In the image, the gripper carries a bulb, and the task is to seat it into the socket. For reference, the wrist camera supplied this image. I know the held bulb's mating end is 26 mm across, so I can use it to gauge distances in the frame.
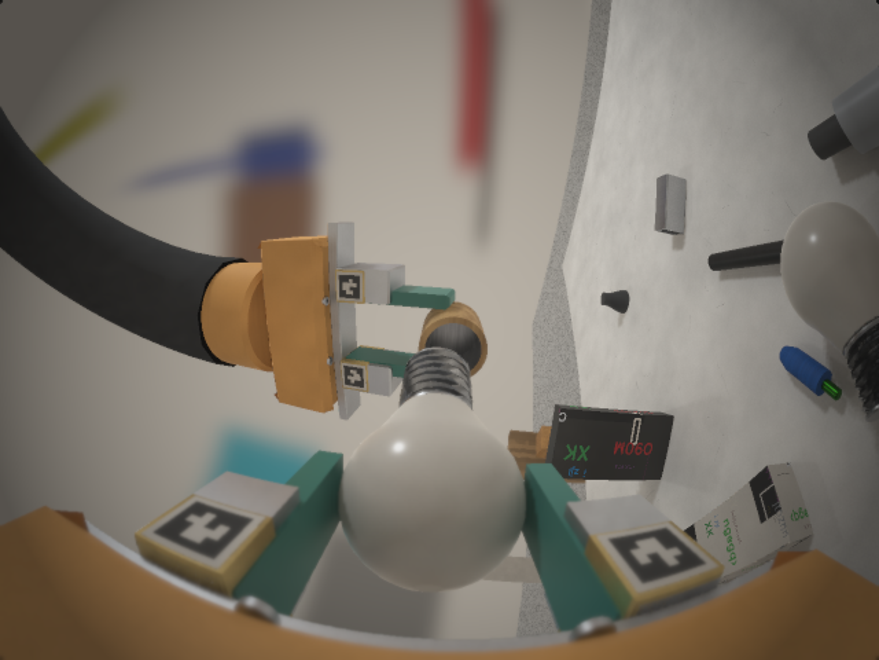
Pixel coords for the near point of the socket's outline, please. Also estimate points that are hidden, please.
(453, 323)

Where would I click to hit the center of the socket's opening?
(453, 350)

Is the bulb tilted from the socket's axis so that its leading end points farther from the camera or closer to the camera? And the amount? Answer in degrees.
closer, 14 degrees

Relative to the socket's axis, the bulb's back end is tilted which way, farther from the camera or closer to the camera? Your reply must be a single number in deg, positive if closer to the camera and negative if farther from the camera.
-14

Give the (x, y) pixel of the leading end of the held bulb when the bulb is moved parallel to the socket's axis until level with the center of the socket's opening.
(438, 348)

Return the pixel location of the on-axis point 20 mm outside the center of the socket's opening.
(453, 368)

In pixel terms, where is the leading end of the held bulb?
(437, 372)

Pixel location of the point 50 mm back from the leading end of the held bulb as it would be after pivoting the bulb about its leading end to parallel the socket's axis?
(431, 453)

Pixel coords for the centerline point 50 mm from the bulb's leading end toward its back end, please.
(433, 482)

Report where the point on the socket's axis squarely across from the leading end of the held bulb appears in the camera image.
(454, 375)
